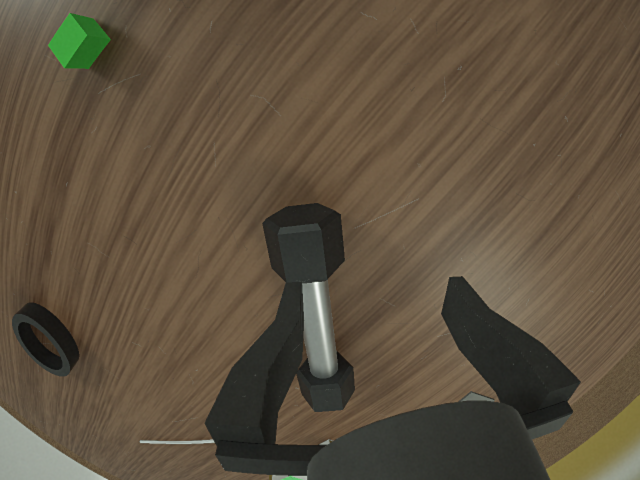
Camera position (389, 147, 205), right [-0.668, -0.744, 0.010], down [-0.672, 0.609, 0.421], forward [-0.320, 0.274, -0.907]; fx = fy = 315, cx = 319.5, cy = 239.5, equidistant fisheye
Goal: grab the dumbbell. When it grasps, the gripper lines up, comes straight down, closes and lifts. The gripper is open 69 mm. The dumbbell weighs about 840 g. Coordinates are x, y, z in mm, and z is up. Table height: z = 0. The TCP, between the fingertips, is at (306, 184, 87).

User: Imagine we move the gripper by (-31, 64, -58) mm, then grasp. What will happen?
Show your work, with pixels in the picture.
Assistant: Open fingertips: (272, 327) and (365, 326)
Their height above the table: 29 mm
Way in: clear.
The fingers overlap it by 5 mm from their tips.
They meet a corner or a slope.
That's too steep for friction to hold.
Answer: It slips out of the fingers as they lift.

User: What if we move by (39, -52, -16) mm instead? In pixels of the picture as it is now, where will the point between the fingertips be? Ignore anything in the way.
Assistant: (410, 157)

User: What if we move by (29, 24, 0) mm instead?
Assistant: (296, 291)

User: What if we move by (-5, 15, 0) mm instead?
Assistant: (358, 322)

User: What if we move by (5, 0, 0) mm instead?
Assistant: (370, 293)

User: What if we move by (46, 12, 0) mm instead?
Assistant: (290, 250)

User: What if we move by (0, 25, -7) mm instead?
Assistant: (335, 319)

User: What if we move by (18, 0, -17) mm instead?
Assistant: (349, 258)
